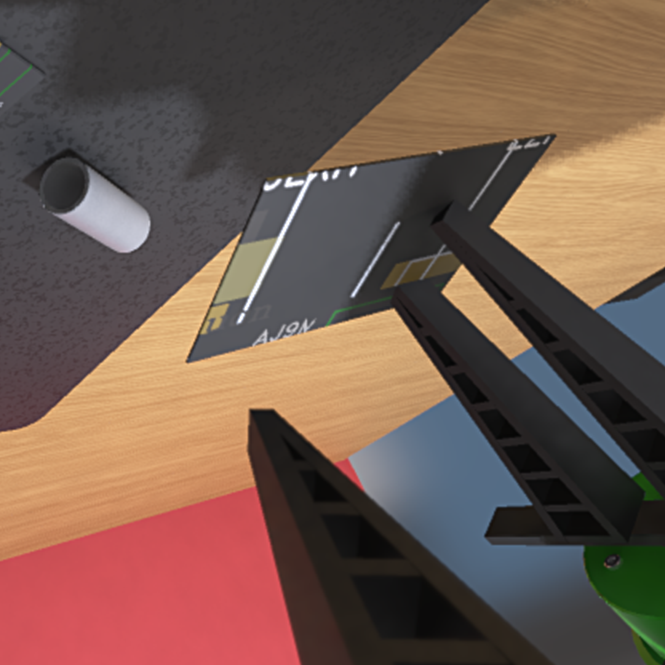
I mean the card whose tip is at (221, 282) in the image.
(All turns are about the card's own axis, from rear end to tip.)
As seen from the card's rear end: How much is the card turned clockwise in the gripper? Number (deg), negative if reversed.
30
